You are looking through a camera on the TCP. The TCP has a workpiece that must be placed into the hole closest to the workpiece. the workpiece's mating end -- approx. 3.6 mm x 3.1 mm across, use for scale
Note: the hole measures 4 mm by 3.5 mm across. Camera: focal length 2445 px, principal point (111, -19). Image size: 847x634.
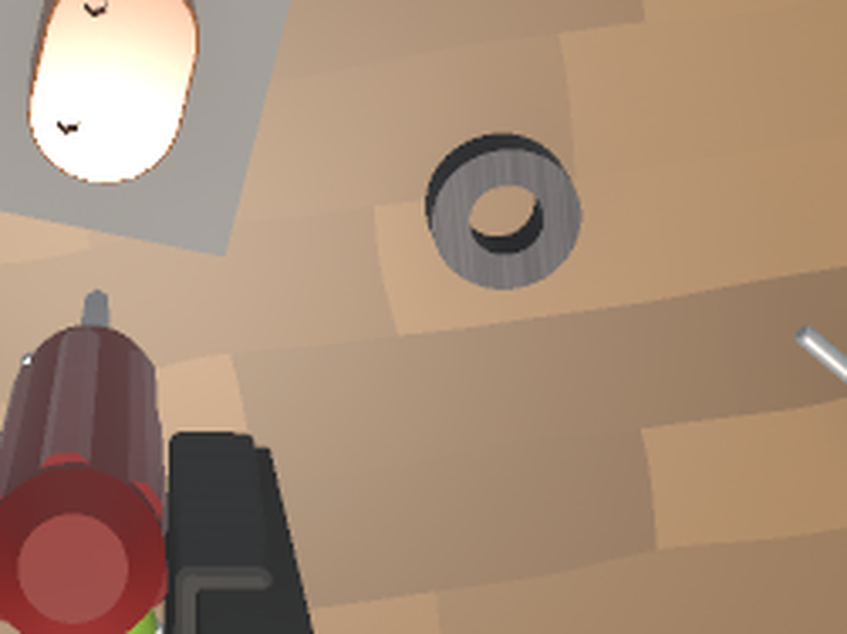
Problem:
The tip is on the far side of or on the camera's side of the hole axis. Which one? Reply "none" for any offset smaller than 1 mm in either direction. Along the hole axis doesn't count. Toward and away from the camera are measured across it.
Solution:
Far side

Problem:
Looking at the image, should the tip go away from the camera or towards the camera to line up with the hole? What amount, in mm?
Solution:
5.7 mm towards

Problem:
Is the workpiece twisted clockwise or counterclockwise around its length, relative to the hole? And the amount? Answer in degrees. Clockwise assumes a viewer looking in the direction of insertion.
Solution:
Unclear from this view: probably between 3° counterclockwise and 40° counterclockwise. I'd look again from closer, or from another side.

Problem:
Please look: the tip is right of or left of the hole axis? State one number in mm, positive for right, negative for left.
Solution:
3.7

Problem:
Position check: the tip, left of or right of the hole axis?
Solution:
Right

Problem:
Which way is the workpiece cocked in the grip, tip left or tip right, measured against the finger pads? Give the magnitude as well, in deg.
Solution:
1° right

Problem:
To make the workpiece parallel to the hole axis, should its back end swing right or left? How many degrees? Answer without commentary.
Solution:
1° right

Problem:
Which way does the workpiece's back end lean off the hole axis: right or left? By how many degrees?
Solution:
1° left

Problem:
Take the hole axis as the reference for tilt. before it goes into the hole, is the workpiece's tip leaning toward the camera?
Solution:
no

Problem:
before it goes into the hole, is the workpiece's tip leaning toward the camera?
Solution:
no
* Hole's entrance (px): (68, 123)
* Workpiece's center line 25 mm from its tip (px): (94, 332)
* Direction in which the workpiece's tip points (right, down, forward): [0.01, -0.02, 1.00]
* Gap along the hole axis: 56.6 mm
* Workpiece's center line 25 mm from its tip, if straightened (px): (99, 382)
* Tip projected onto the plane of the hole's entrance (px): (92, 157)
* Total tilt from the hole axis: 15°
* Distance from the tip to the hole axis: 6.8 mm
